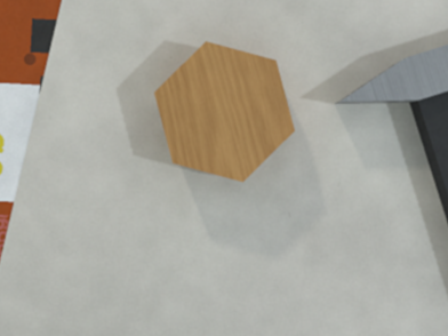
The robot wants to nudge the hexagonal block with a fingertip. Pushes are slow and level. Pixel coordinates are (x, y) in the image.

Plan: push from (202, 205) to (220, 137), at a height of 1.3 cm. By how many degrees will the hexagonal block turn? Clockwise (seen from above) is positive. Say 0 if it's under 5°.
0
